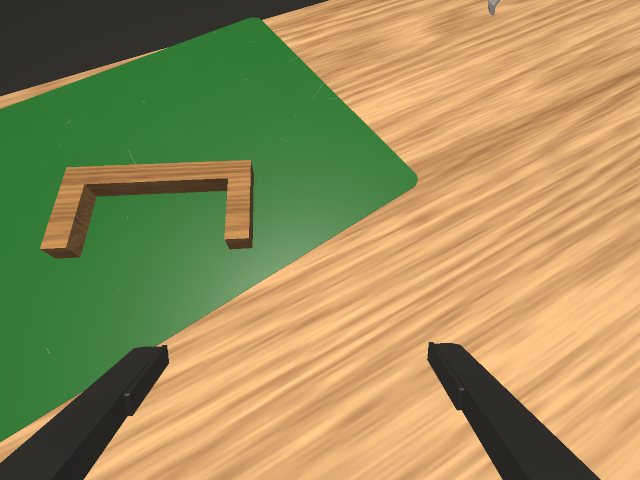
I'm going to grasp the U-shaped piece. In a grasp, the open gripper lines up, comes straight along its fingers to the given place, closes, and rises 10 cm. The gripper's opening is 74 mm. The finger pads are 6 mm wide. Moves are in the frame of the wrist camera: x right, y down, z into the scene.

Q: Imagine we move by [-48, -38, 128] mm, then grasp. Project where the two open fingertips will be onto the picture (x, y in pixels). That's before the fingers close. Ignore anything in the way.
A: [182, 231] and [294, 231]

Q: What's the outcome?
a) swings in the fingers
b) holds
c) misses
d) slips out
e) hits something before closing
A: b

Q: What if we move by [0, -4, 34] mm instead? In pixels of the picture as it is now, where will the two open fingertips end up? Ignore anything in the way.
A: [208, 312] and [399, 311]

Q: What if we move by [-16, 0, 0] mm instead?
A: [111, 353] and [371, 350]
